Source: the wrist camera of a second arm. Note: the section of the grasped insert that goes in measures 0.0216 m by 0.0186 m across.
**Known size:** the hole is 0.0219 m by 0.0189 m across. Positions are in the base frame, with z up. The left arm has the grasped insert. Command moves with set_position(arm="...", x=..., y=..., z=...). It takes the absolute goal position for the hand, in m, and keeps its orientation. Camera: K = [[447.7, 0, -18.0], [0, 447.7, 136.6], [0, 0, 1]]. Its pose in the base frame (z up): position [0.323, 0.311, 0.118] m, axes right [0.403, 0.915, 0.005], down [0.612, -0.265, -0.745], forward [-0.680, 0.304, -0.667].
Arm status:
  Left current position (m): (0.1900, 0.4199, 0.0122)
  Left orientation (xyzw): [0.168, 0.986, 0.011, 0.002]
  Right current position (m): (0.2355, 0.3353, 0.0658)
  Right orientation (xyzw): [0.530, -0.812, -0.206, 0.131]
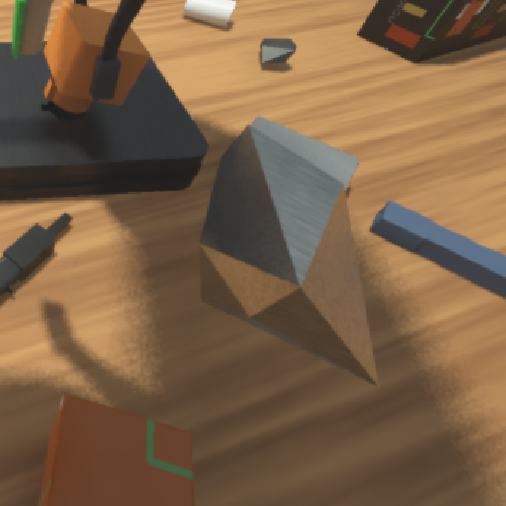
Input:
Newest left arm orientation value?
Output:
[0.168, 0.986, 0.011, 0.002]
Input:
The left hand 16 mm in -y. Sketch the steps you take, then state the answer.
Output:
Now at (0.1900, 0.4199, 0.0122)
Move by (0.0000, -0.0160, 0.0000)
x: 0.1900 + 0.0000 = 0.1900
y: 0.4199 - 0.0160 = 0.4039
z: 0.0122 + 0.0000 = 0.0122
=> set_position(arm="left", x=0.1900, y=0.4039, z=0.0122)
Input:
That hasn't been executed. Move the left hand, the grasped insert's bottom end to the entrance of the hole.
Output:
set_position(arm="left", x=0.1900, y=0.4198, z=0.0097)
